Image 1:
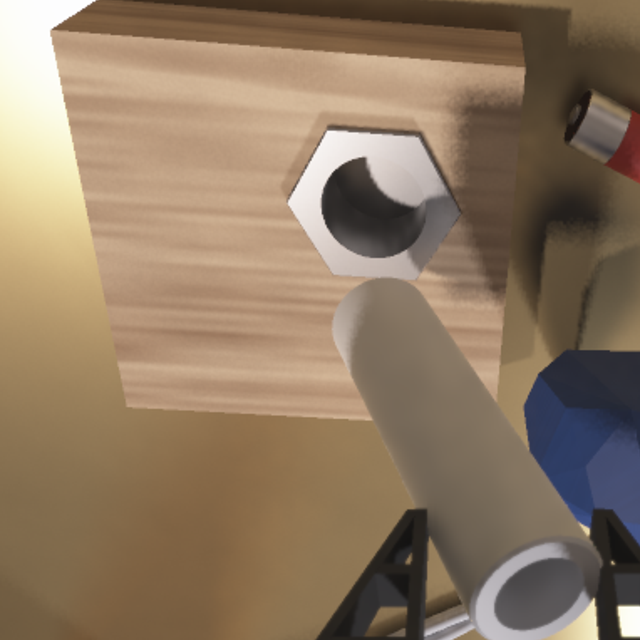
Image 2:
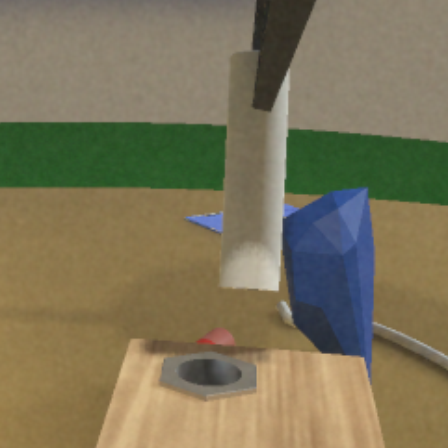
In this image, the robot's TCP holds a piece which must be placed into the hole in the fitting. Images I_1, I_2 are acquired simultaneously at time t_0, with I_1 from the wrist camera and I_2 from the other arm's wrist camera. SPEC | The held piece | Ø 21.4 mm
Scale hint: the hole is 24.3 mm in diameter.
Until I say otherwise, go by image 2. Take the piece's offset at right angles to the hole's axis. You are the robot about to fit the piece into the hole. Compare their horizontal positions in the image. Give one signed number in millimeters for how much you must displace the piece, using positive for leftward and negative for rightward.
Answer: +12.2 mm
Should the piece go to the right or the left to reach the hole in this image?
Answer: The left
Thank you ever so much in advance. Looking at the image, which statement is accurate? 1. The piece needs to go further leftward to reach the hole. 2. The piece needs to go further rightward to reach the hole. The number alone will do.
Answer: 1
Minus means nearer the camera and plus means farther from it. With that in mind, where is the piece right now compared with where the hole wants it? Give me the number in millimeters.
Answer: +4.5 mm
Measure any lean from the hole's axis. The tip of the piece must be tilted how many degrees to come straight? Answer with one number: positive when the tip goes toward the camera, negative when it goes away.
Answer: -20°
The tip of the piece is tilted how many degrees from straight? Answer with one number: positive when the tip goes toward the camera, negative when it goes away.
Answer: +20°
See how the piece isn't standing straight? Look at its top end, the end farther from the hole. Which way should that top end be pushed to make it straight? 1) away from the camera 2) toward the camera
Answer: 2
